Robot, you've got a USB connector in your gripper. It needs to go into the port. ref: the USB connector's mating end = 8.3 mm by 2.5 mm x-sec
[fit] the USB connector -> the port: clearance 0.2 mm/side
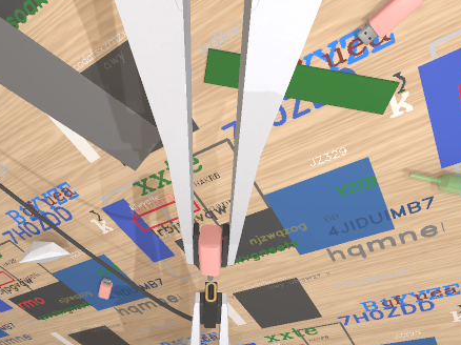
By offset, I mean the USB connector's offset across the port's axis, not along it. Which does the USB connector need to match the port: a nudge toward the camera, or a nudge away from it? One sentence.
It needs a nudge toward the camera.
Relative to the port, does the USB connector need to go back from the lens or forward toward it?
Forward toward the lens, 1.7 mm.
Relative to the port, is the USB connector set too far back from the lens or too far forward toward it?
Too far back from the lens, 1.7 mm.
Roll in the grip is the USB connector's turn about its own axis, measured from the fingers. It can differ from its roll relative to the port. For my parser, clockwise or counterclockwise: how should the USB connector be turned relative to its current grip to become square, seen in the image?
counterclockwise
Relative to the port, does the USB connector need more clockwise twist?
No.
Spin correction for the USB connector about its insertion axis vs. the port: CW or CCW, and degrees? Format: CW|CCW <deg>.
CCW 7
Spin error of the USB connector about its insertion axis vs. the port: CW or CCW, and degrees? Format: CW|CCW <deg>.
CW 7
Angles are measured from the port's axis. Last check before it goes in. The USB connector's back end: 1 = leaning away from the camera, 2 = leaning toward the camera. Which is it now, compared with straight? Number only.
2
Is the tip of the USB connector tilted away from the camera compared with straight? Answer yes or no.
yes
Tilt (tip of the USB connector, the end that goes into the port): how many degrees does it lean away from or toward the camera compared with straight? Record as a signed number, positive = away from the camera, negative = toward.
5°
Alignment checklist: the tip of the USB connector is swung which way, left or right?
right
